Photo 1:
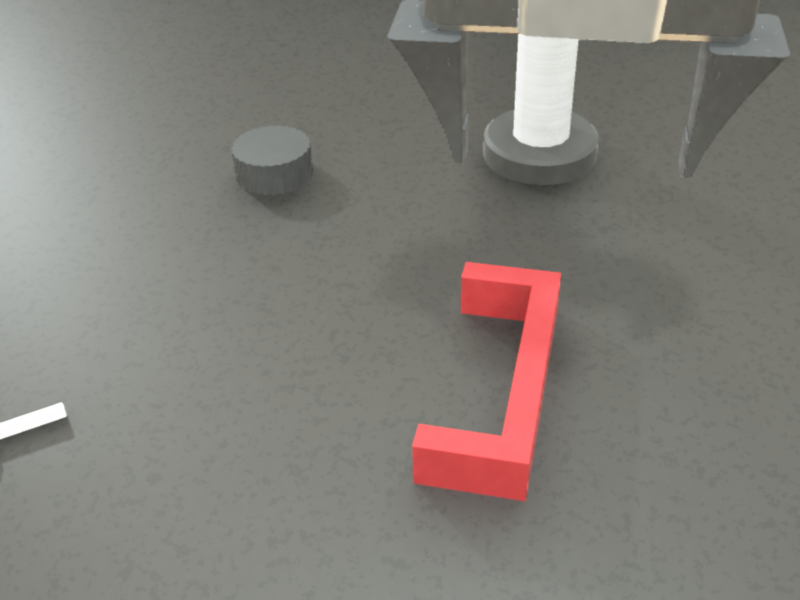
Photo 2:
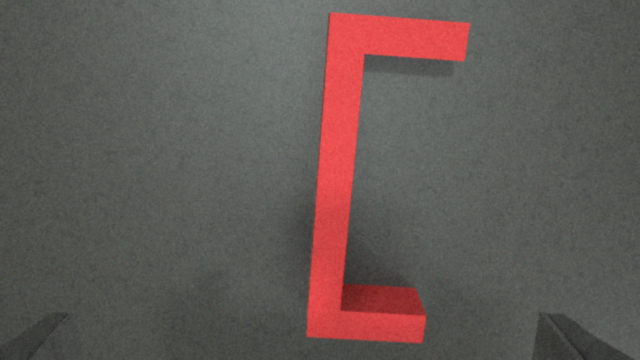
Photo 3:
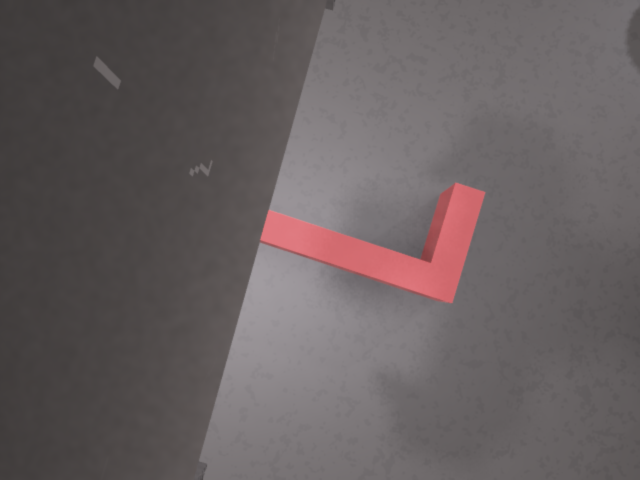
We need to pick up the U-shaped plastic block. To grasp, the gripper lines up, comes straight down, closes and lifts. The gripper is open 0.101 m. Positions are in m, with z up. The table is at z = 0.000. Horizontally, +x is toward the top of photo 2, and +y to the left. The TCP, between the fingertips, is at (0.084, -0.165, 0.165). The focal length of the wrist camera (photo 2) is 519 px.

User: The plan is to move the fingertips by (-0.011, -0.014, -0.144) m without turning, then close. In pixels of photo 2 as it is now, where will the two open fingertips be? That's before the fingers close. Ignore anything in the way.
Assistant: (236, 190) and (440, 191)

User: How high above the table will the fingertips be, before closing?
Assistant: 0.021 m

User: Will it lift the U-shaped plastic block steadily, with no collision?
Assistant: Yes
